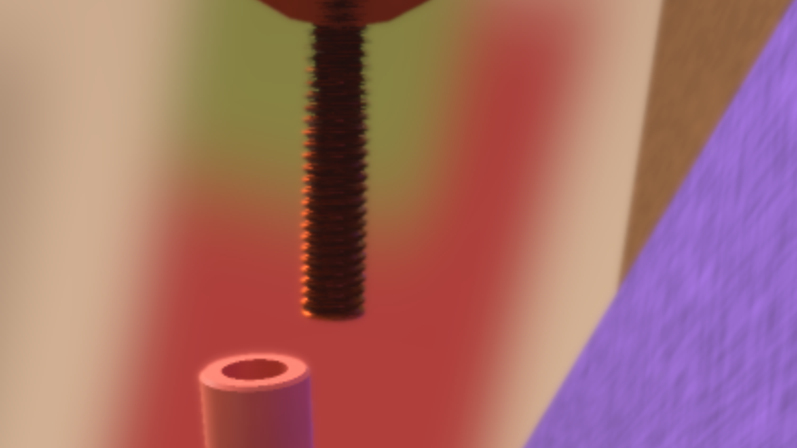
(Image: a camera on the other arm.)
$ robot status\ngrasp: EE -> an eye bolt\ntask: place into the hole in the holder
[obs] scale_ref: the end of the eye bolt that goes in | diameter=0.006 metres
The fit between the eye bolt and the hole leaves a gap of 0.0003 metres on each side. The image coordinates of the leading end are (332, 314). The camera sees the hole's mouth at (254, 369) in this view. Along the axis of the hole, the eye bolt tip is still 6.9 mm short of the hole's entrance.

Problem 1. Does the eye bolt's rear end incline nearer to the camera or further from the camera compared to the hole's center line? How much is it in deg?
further, 1°
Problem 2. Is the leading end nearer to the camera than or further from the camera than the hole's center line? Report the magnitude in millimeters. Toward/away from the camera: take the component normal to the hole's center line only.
nearer, 6.5 mm
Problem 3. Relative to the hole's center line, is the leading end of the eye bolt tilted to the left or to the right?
left
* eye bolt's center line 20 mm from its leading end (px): (337, 73)
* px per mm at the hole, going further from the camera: 3.2
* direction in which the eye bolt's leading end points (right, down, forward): [-0.02, 0.92, 0.40]
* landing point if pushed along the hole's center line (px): (335, 387)
